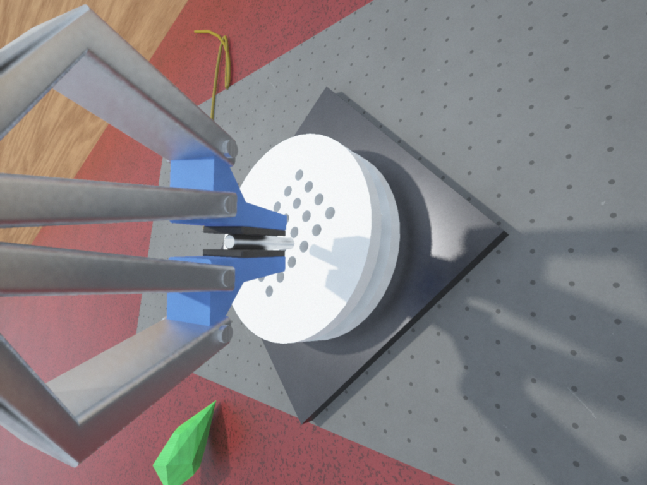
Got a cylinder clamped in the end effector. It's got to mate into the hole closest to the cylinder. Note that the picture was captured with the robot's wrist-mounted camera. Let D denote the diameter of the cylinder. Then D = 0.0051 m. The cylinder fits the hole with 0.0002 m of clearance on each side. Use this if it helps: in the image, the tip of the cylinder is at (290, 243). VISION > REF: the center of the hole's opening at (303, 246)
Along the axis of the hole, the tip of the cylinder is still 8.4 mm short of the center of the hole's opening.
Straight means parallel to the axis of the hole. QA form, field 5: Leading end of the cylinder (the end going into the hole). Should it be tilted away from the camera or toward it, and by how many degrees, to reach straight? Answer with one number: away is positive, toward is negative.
-18°

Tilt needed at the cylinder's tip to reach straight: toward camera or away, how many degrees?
Toward, 18°

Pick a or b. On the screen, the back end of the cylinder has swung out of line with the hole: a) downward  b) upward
a

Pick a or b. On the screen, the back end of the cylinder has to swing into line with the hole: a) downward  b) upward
b
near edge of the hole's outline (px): (308, 247)
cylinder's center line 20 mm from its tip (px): (262, 242)
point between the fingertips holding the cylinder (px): (267, 242)
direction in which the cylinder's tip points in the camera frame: [0.42, 0.01, 0.91]
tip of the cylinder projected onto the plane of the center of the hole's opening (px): (303, 246)
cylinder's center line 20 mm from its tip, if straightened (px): (251, 235)
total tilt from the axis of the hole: 18 deg
